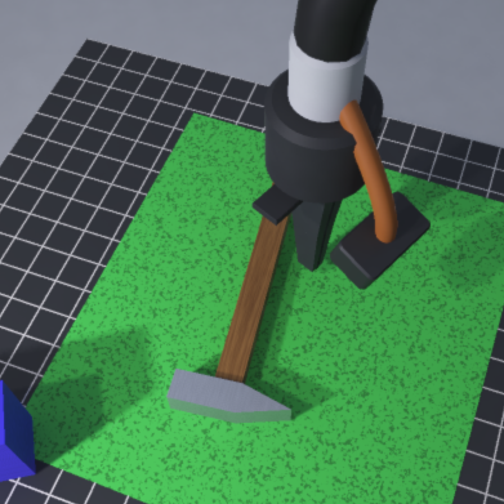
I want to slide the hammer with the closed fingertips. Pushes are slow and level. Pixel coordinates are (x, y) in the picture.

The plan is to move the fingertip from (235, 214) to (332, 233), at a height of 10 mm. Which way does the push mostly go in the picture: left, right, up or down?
right

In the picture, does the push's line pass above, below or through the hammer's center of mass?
Above it

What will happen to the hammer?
It slides, and turns clockwise by about 25° (seen from above).
